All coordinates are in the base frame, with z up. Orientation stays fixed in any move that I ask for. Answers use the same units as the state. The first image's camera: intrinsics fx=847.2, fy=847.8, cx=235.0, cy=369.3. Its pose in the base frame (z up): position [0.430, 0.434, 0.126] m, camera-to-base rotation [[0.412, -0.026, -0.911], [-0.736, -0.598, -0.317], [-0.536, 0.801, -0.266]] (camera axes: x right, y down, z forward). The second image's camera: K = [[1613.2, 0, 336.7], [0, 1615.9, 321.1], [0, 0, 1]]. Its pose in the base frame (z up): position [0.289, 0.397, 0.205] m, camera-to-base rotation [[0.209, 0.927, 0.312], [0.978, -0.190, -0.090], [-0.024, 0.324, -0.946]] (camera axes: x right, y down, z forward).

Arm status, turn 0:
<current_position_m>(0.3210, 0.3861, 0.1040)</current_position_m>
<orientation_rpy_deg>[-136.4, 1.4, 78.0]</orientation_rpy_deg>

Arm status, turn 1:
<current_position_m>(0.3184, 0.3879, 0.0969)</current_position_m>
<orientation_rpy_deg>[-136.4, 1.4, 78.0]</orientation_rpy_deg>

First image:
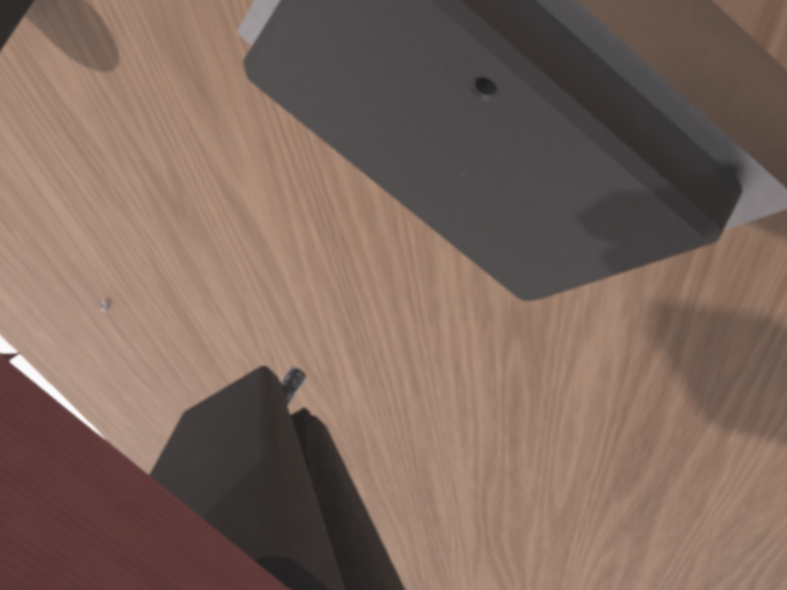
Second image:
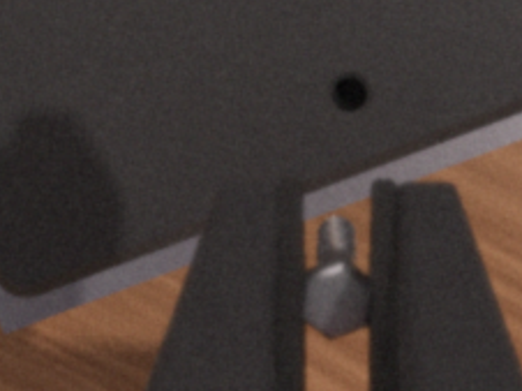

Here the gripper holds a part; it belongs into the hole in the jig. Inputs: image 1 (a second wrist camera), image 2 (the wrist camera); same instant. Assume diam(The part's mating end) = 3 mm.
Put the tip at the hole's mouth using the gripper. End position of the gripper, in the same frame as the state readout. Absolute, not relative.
(0.3191, 0.3877, 0.0388)
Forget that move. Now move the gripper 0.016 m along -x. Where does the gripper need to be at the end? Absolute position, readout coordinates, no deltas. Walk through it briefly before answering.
Now at (0.3184, 0.3879, 0.0969)
Move by (-0.0160, 0.0000, 0.0000)
x: 0.3184 - 0.0160 = 0.3024
y: 0.3879 + 0.0000 = 0.3879
z: 0.0969 + 0.0000 = 0.0969
=> (0.3024, 0.3879, 0.0969)
